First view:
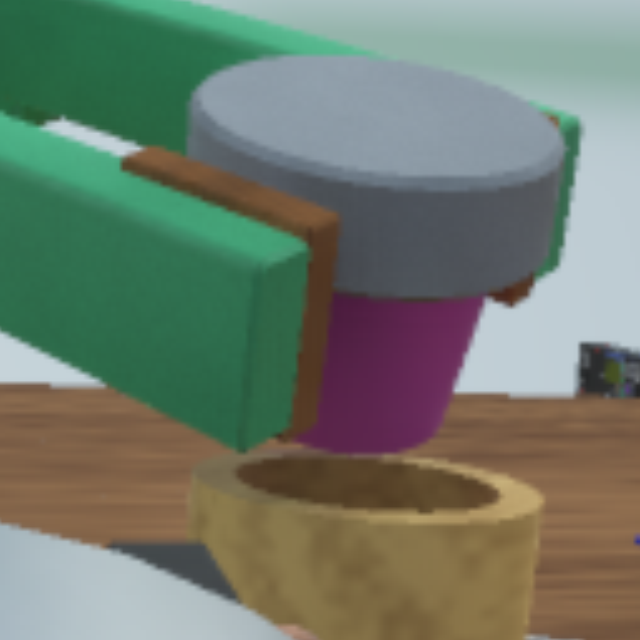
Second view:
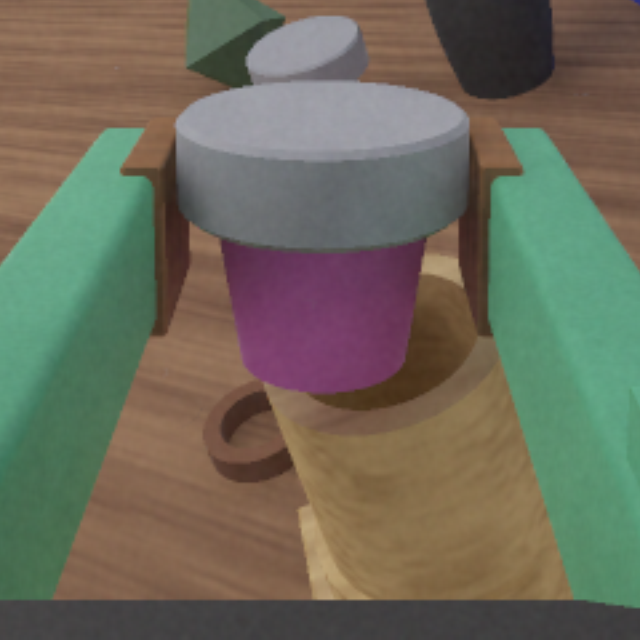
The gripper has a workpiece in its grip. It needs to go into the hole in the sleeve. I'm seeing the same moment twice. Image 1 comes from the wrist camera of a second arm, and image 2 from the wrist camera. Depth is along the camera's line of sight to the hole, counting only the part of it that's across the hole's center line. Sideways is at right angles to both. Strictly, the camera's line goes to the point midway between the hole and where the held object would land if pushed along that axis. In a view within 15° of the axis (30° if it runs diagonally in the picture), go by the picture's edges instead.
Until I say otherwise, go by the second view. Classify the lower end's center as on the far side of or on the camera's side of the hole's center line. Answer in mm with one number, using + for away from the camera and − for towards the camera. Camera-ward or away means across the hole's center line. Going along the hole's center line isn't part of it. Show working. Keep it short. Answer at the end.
The second view: lower end at [323, 352], hole at [384, 336]
The first view: lower end at [344, 401], hole at [367, 482]
Let g be the gap along the axis, d the offset away from the second view's camera, and s the offset to the right in the second view
s ≈ -9.5 mm
In the second view it looks 0.6 mm out along the axis: 0.78 g + 0.63 d + 0.02 s = 0.6
In the first view it looks -3.6 mm across the axis (right is positive): 0.93 d - 0.37 s = -3.6
Solving: g = 7.2 mm, d = -7.7 mm
Answer: -7.7

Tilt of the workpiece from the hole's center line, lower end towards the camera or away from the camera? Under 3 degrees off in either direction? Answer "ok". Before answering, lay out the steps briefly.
If it were straight, the workpiece would be seen about 51° from end-on
It's seen about 64° from end-on
Its upper end leans 64 - 51 = 13° away from the camera, so its lower end points towards the camera
Answer: towards

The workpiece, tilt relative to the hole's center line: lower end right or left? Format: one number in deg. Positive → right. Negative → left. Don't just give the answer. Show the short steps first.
Lower end at [323, 352]
30 mm back along its center line: [323, 157]
If it were straight, that would be at [263, 187]
The difference has a component of 66.0 px right
At about 7.1 px/mm, that's 66.0 / 7.1 = 9.3 mm
Its upper end leans asin(9.3 / 30) = 18° that way, so its lower end points left
Answer: -18
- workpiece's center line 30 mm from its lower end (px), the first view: [373, 166]
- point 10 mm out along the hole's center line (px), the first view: [375, 394]
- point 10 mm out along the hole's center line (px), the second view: [367, 286]
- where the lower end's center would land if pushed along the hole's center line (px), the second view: [336, 389]
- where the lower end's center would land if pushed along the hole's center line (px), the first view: [339, 461]

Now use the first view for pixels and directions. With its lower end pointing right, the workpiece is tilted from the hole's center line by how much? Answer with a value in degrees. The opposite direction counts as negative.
-4

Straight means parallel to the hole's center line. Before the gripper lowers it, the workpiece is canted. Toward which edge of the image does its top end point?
Right
